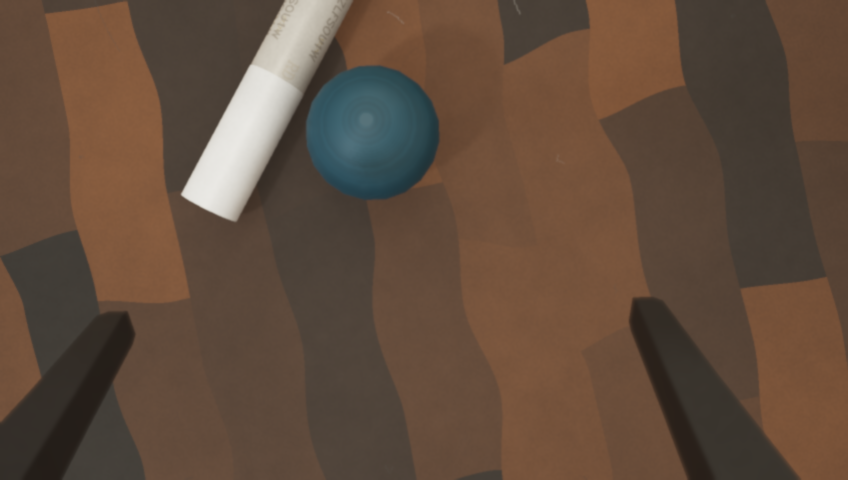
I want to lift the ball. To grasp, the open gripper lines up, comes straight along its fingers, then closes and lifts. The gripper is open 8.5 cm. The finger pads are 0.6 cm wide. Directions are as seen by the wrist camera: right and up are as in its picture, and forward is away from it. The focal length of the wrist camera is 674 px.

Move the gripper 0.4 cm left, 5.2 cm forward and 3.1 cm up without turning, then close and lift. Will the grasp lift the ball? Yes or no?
No
